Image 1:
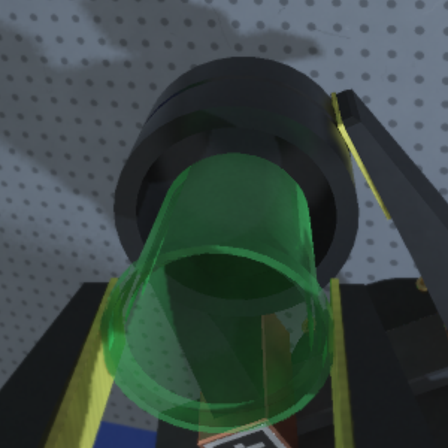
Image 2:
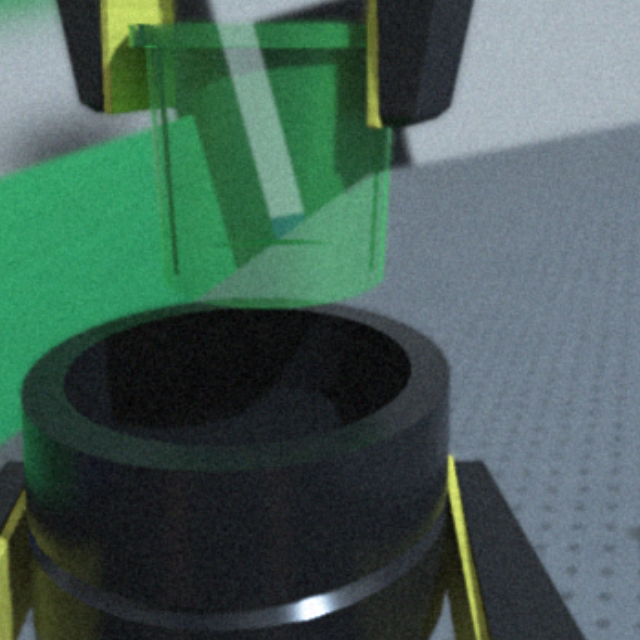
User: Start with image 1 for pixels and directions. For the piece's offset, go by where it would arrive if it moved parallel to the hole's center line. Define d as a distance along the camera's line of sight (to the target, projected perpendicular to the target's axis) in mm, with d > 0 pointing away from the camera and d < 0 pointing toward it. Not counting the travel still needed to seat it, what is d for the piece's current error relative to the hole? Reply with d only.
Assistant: -5

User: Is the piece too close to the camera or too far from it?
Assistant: Too close
